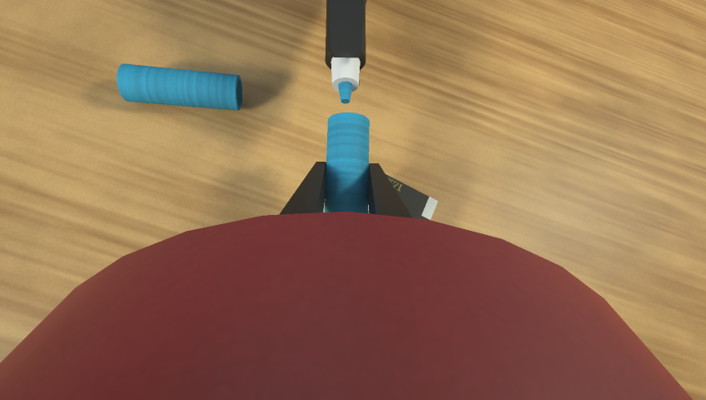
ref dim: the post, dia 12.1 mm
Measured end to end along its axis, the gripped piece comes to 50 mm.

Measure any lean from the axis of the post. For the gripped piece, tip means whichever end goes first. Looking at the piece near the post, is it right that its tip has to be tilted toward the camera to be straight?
No

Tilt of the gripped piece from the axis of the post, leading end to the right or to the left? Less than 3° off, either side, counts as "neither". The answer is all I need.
neither

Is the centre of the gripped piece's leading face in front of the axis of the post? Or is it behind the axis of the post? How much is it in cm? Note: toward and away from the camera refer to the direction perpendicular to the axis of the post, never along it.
behind, 0.10 cm

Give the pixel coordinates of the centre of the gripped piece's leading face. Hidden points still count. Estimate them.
(348, 120)

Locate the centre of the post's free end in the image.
(345, 101)

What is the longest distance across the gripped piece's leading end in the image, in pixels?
42 px

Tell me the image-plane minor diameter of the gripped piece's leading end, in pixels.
16 px

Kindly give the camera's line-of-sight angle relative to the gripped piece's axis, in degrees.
68°

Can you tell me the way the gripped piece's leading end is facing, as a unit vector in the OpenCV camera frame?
[0.02, -0.99, 0.15]

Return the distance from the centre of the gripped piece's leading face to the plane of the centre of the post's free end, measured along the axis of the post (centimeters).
0.79 cm

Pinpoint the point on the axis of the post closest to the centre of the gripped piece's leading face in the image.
(345, 119)

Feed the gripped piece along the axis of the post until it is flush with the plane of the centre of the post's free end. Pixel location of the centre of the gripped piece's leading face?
(348, 102)
